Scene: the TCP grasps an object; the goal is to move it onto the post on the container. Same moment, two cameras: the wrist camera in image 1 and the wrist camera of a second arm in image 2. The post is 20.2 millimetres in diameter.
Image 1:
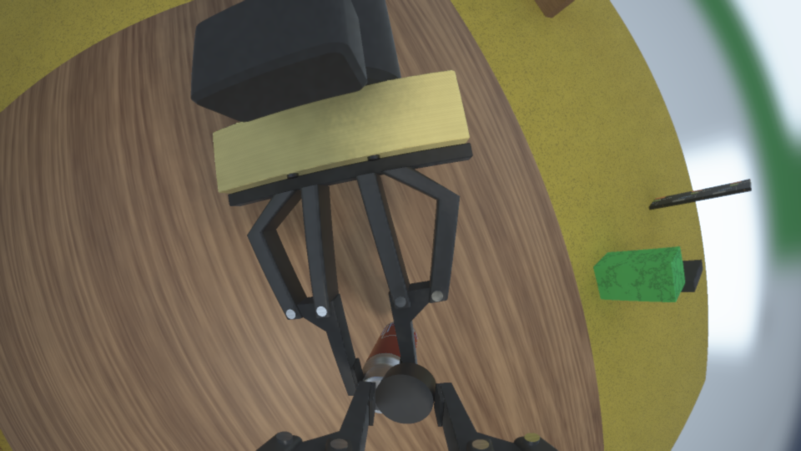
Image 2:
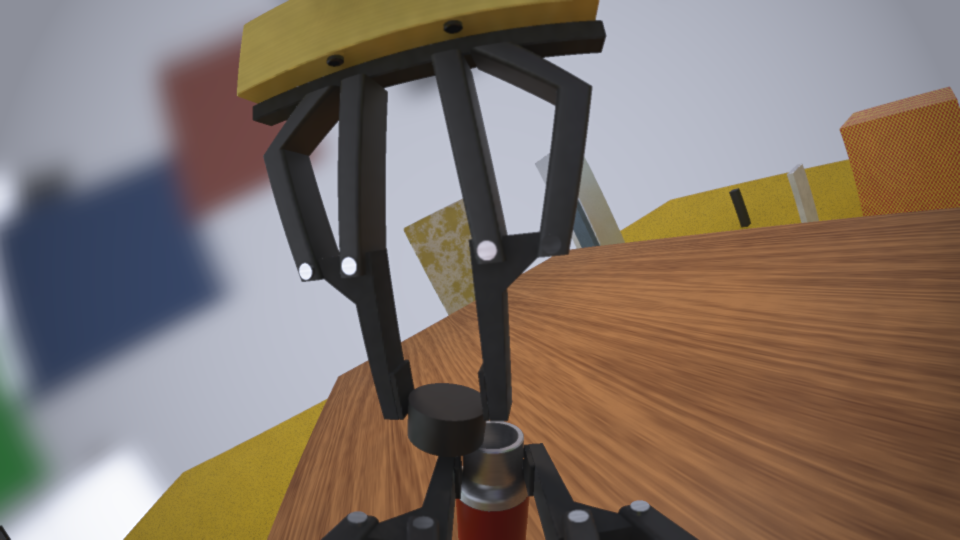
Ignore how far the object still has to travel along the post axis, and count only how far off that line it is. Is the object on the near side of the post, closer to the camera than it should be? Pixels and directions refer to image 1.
Yes

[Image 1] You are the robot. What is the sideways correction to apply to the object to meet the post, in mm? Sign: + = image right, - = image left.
-11.6 mm

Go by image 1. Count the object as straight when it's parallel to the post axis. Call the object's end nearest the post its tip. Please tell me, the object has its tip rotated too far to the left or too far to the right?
Too far to the right.

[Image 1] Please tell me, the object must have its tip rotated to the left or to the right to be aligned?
To the left.
